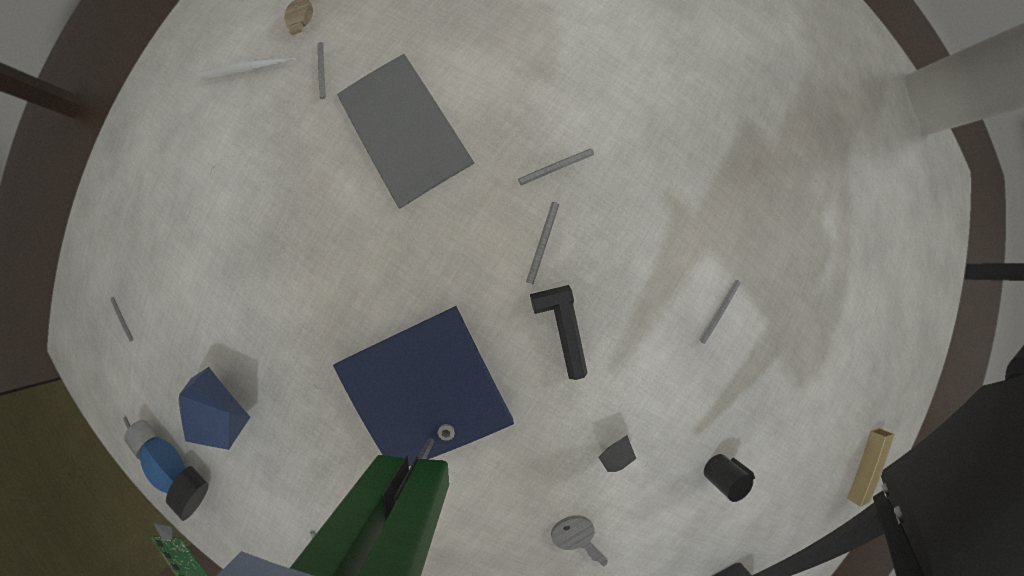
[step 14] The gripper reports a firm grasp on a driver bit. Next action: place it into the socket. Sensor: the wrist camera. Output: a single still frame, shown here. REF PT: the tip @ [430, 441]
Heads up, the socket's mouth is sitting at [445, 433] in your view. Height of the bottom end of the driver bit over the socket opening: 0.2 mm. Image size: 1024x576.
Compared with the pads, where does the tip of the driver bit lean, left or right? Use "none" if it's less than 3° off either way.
none
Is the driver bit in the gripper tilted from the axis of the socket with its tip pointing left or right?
Right
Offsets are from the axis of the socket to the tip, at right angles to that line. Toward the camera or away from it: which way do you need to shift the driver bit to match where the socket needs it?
Toward
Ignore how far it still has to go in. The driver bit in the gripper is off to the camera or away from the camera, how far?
Away from the camera, 7 mm.
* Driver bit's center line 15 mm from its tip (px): [423, 454]
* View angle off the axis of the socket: 26°
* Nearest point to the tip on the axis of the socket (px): [445, 433]
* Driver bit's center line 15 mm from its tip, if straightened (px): [425, 454]
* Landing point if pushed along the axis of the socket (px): [430, 440]
